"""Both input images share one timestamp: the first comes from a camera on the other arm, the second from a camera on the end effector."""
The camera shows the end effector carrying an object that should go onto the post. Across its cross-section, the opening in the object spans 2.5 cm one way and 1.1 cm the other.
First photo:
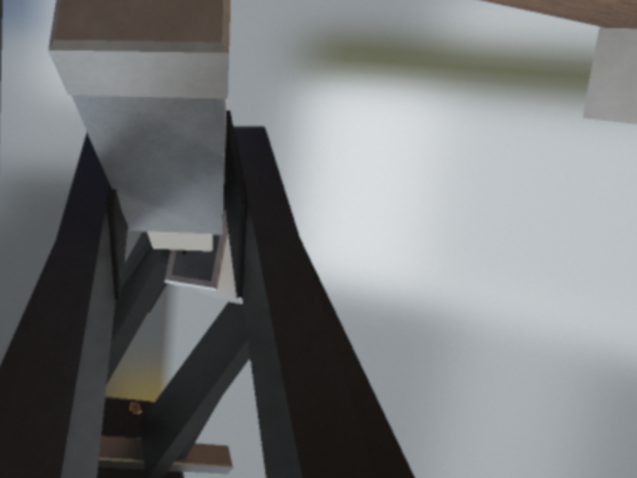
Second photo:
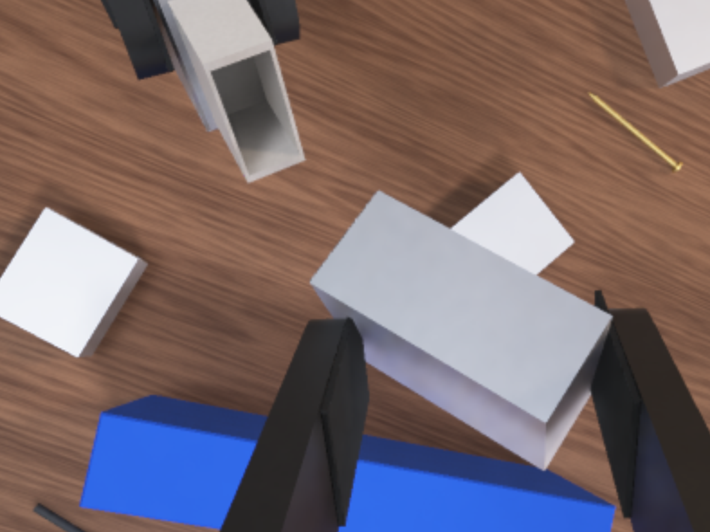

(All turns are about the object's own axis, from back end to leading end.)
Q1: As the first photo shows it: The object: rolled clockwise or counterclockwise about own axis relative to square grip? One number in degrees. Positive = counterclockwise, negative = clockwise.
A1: -6
